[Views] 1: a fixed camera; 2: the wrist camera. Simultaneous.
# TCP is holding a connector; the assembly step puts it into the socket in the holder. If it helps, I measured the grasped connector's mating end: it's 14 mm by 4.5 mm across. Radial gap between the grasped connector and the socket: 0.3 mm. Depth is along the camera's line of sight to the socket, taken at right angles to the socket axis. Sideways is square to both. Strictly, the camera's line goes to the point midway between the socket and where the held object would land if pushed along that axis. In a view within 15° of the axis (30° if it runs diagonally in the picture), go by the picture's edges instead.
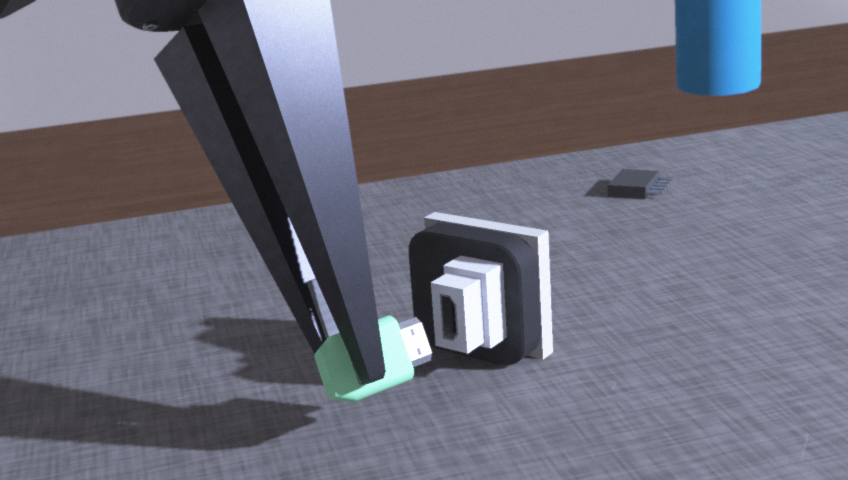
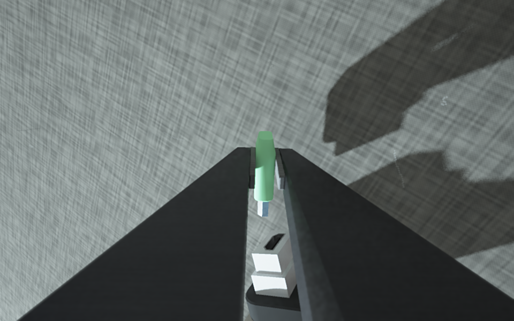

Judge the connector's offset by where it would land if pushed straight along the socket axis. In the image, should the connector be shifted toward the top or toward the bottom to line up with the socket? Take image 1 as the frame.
Toward the top
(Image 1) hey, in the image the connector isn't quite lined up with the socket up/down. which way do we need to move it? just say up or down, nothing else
up
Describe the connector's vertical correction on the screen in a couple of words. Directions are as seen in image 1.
Move it up
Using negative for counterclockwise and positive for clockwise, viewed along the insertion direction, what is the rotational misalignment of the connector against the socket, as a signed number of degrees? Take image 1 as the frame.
-26°
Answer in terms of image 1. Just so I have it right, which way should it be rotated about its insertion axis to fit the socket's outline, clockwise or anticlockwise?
Clockwise
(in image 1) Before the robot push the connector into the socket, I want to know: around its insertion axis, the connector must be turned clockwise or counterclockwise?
Clockwise
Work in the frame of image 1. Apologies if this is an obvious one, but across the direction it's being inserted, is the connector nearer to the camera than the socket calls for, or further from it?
nearer
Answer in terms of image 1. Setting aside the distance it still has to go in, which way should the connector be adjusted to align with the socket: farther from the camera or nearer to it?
Farther
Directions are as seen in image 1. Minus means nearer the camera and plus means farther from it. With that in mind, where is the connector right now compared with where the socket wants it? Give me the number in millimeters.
-1.6 mm
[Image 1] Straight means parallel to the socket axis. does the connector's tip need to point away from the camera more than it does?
yes
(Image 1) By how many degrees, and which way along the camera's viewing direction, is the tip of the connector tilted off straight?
14° toward the camera
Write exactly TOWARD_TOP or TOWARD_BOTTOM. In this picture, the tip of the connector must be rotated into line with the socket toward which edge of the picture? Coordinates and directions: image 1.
TOWARD_TOP
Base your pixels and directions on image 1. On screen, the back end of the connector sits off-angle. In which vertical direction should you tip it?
Down
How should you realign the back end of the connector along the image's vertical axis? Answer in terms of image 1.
Tilt it down
